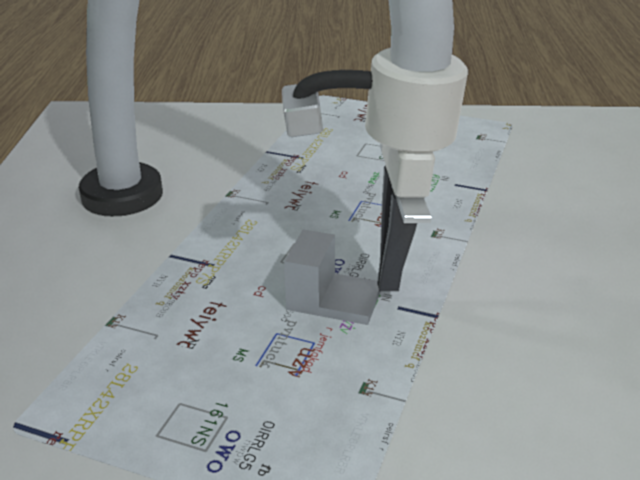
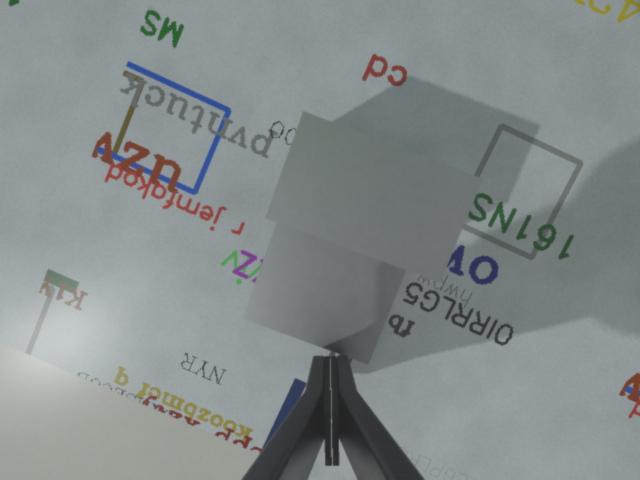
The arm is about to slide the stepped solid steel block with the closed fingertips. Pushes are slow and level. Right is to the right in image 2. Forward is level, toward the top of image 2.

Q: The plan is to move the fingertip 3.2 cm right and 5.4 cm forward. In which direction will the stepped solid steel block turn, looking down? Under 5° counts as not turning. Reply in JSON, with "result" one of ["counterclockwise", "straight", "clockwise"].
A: {"result": "counterclockwise"}

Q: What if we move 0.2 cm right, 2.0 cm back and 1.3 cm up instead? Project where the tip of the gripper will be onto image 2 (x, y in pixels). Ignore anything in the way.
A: [337, 447]

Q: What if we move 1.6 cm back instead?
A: [330, 418]

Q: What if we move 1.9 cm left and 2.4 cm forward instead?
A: [281, 315]
